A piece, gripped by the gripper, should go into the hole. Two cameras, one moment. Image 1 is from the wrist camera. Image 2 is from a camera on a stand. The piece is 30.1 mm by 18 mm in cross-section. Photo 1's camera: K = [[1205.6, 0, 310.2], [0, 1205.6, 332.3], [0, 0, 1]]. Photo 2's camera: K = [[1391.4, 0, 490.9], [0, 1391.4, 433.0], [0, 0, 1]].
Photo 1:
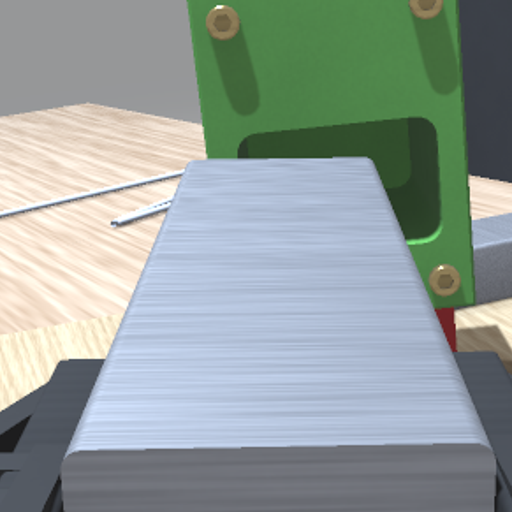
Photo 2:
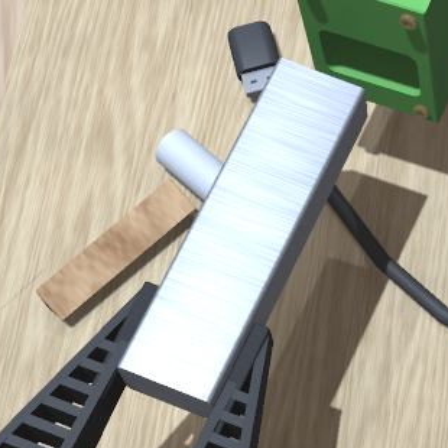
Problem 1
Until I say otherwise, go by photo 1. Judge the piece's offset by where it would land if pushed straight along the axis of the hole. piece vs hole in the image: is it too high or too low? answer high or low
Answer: low
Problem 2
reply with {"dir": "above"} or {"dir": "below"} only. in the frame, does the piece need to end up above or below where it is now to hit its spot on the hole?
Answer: {"dir": "above"}
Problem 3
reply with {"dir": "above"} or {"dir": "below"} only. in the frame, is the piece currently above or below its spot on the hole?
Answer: {"dir": "below"}
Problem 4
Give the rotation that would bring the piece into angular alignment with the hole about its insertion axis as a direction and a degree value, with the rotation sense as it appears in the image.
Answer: anticlockwise 5.1 deg
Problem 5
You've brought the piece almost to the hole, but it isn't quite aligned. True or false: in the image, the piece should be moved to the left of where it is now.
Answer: False
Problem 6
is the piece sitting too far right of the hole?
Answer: no
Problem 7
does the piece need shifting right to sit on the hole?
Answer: yes
